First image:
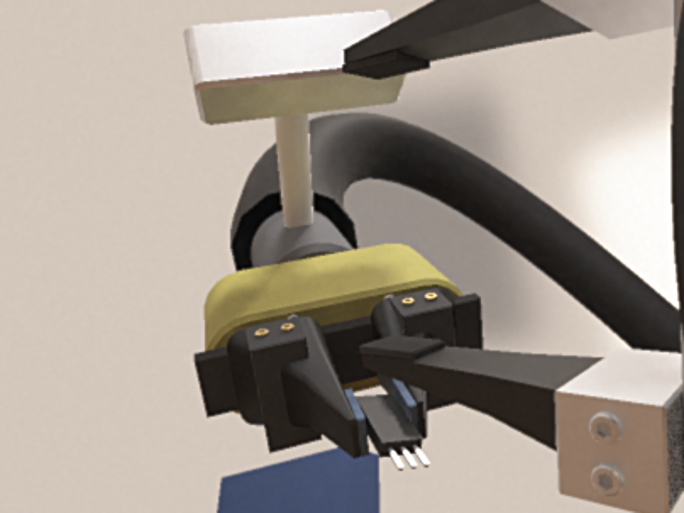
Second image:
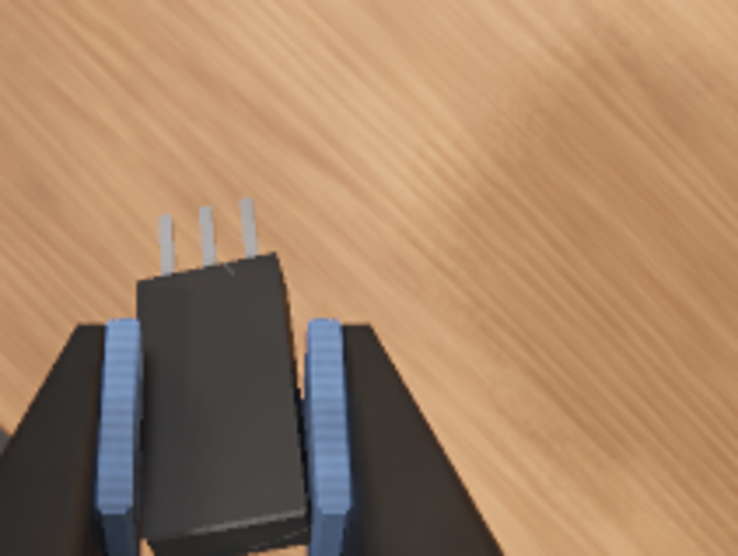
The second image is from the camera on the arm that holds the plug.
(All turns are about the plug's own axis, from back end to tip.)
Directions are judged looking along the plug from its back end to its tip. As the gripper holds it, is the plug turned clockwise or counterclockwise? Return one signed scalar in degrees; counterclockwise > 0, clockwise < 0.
13.3
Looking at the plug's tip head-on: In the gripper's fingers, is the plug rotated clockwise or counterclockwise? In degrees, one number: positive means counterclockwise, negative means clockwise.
-13.3
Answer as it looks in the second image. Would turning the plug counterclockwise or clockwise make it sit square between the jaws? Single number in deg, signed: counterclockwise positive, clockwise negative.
-13.3
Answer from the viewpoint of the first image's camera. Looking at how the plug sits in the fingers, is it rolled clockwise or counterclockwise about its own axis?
clockwise
